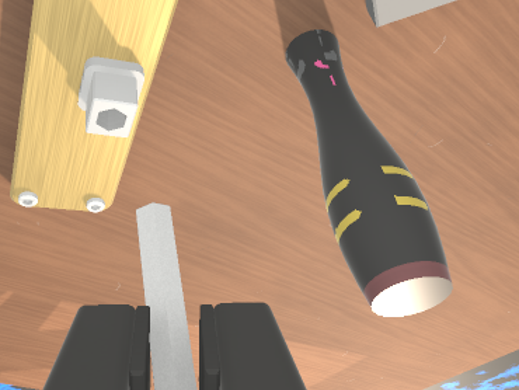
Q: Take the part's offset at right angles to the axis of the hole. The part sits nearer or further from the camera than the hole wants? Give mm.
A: Nearer, 10.0 mm.
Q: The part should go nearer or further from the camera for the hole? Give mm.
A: Further, 10.0 mm.
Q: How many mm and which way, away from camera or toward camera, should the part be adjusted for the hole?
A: 10.0 mm away from the camera.
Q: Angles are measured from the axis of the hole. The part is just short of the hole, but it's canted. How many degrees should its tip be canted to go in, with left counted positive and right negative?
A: -3°
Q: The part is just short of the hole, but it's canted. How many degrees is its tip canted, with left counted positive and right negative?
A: +3°
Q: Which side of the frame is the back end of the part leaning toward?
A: Right
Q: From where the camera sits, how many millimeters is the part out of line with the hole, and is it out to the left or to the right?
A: 7.9 mm, to the right
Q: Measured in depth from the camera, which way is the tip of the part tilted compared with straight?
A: Toward the camera
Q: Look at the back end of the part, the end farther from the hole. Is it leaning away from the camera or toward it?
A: Away
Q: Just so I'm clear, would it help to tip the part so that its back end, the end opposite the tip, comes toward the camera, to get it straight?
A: Yes
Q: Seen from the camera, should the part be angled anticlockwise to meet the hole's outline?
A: No
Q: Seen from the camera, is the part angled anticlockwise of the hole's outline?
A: Yes
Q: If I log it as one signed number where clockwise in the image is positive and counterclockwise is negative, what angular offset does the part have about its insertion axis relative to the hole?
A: -15°
